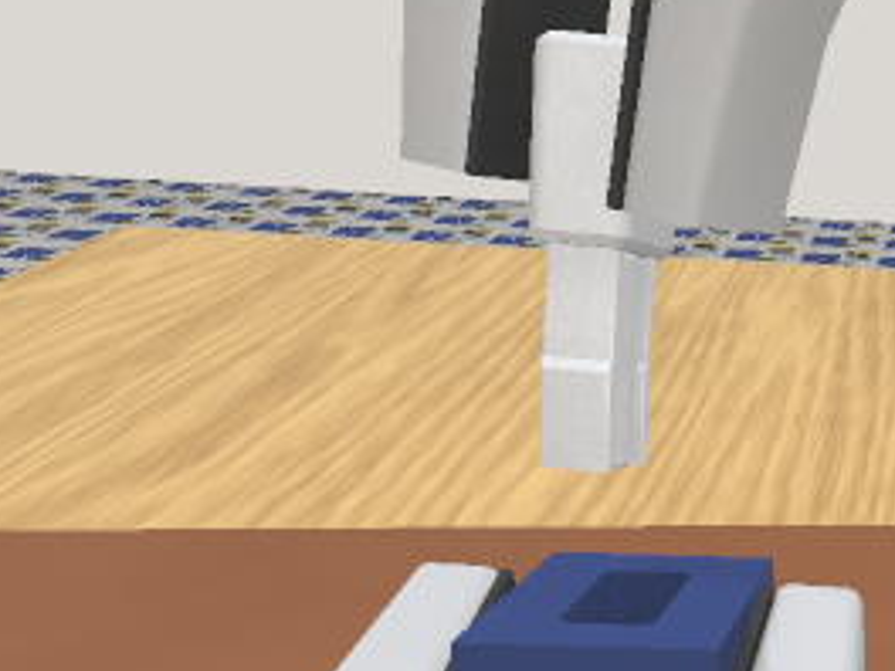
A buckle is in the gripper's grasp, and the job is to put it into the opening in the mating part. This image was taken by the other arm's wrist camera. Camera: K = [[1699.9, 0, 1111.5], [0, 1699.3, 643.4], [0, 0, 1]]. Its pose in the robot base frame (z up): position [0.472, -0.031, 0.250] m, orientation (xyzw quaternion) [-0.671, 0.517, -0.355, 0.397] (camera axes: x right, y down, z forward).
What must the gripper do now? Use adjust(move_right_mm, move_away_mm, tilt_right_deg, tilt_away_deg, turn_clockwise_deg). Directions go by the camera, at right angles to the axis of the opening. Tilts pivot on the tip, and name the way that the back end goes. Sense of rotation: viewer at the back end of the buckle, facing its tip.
adjust(2.6, -25.2, -5, -6, -2)

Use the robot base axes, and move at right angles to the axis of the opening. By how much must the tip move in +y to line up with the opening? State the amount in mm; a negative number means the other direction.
-14

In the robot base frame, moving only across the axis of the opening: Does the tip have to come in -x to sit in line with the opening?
Yes

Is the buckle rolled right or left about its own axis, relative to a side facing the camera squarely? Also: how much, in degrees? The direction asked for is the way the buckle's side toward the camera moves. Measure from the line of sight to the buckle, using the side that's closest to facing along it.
Left, 15°

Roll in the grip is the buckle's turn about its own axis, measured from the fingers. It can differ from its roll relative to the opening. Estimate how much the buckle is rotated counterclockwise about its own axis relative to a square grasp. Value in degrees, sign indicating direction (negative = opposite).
17

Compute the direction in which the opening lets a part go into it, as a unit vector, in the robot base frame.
[-0.15, -0.06, -0.99]

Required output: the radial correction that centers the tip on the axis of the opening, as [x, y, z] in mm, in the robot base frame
[-20.7, -14.1, 4.0]
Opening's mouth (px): [628, 596]
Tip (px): [594, 465]
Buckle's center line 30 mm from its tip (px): [608, 155]
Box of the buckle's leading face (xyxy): [537, 459, 645, 473]
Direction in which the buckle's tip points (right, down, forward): [-0.09, 0.98, 0.15]
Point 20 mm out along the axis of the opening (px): [619, 365]
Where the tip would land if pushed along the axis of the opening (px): [596, 532]
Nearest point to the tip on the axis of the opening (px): [625, 520]
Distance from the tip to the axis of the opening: 25 mm
